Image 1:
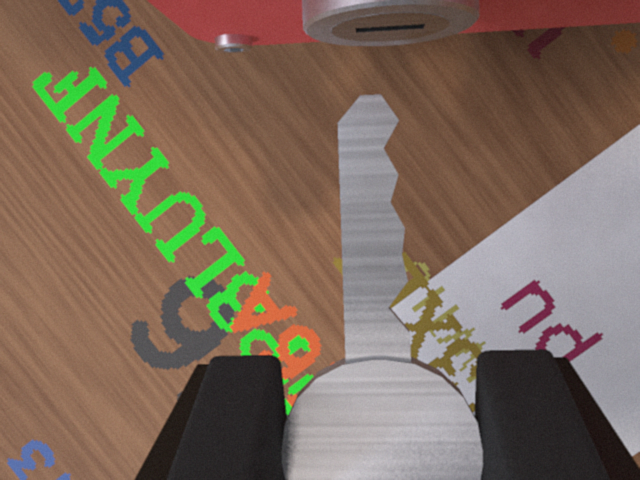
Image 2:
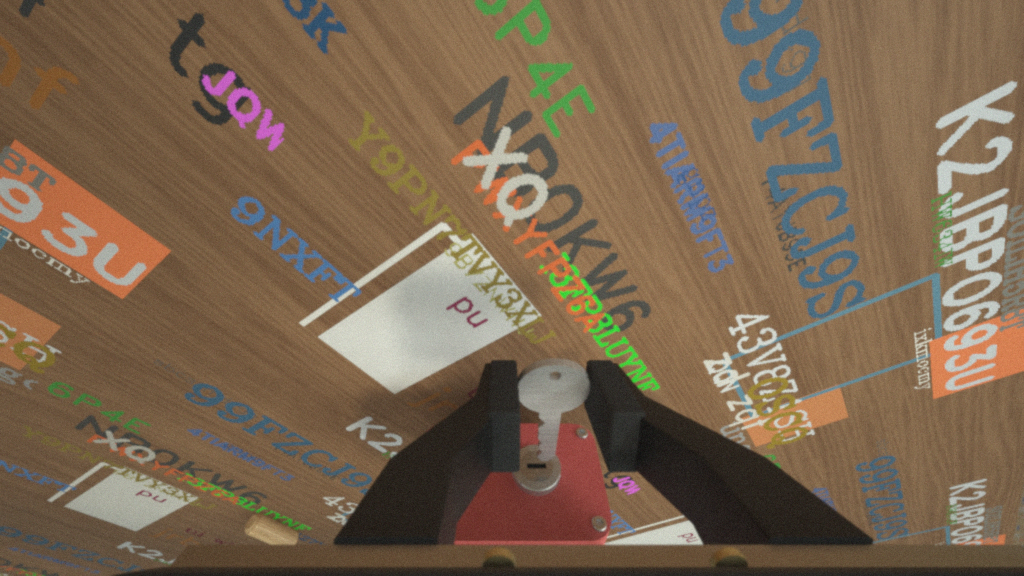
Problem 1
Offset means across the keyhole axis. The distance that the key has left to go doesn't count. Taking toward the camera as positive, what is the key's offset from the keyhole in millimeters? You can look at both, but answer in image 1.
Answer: 1.4 mm
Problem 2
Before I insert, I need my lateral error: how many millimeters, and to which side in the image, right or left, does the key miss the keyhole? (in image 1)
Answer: 2.5 mm, left
